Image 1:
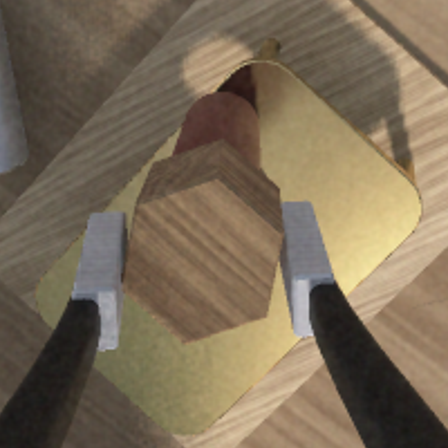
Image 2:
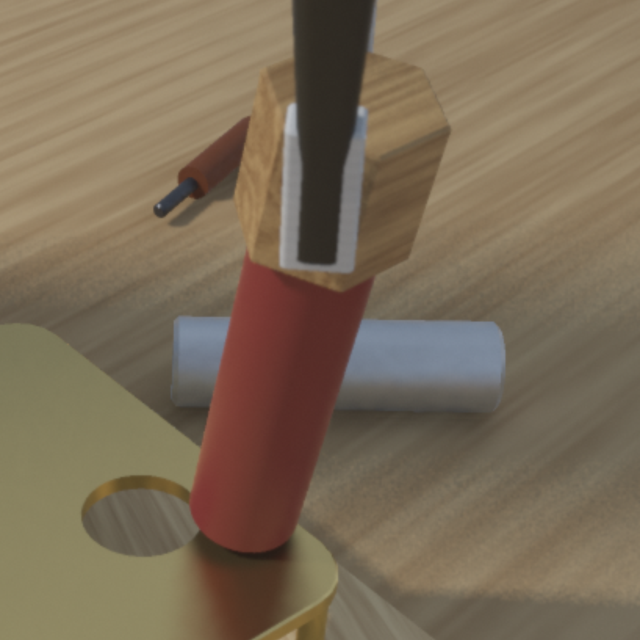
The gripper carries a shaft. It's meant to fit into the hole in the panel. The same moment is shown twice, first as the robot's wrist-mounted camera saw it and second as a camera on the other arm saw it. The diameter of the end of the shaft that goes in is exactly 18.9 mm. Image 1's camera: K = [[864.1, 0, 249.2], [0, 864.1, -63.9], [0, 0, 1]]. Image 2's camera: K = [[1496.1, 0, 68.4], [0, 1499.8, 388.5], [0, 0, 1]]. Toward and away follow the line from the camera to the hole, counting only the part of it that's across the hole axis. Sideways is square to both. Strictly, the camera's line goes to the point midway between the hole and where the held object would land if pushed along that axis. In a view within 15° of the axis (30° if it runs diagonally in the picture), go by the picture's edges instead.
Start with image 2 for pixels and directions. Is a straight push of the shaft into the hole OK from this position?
No. Tilt the shaft's tail end 7 deg left and 9 deg farther from the camera, pivoting on its tip. Move the shaft 17.6 mm left. Then push it straight in.
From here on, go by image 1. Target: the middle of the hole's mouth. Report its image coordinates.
x=229, y=191
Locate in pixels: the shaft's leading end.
x=221, y=129
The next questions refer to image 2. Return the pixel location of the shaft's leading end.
x=243, y=508
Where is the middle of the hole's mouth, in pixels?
x=141, y=514
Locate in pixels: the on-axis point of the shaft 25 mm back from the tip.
x=270, y=410
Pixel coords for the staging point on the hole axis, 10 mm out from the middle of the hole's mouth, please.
x=142, y=470
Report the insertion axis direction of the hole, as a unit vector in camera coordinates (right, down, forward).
[0.02, 0.80, 0.61]
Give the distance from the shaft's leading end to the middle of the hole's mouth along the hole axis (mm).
3.3
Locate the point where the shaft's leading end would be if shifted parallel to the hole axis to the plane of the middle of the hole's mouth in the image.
x=242, y=522
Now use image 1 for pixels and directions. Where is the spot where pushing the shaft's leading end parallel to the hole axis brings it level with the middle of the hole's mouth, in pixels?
x=223, y=124
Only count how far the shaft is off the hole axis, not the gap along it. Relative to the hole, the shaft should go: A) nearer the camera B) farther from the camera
B
